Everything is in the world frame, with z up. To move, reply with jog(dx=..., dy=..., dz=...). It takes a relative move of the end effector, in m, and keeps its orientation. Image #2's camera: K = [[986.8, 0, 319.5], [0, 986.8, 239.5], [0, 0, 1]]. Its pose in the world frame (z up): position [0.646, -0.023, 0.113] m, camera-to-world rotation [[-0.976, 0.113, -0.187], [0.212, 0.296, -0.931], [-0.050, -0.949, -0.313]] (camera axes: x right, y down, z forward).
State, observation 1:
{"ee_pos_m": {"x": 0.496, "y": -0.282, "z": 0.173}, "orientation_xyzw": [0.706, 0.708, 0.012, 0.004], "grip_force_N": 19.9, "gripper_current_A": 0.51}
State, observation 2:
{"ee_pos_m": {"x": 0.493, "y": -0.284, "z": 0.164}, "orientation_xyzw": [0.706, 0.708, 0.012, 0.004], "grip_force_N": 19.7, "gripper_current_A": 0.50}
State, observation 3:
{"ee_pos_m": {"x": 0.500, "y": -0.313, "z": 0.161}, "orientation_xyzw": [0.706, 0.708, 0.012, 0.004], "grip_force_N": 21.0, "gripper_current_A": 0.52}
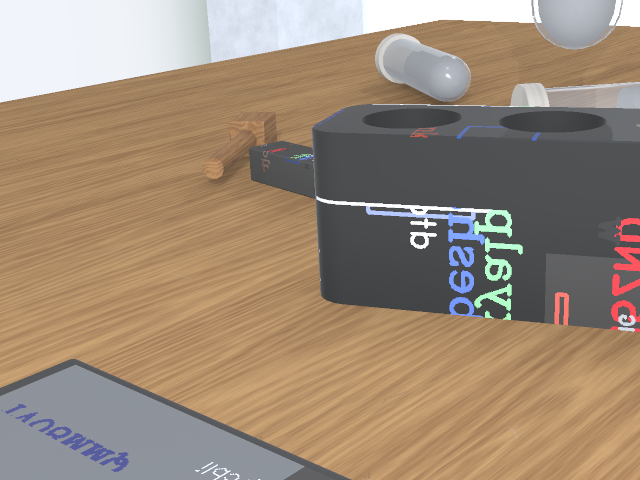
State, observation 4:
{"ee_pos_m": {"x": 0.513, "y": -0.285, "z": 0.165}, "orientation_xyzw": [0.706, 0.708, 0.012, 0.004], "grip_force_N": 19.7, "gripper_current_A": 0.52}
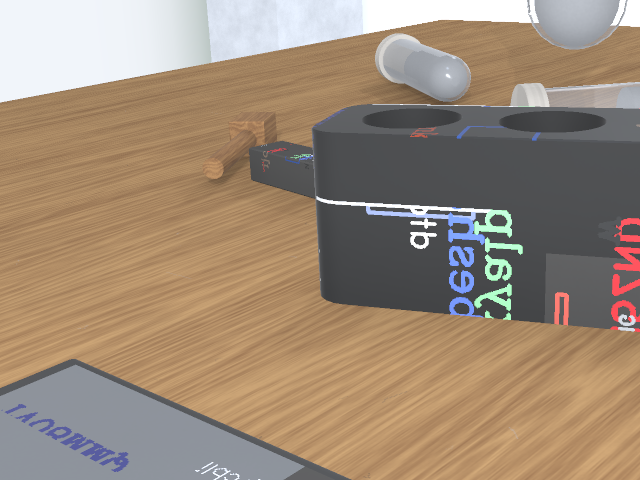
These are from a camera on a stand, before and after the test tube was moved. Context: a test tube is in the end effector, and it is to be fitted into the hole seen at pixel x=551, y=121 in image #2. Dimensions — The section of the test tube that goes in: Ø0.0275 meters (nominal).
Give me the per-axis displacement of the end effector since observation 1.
{"x": 0.017, "y": -0.003, "z": -0.008}
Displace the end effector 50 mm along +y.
jog(dx=0.000, dy=0.050, dz=0.000)
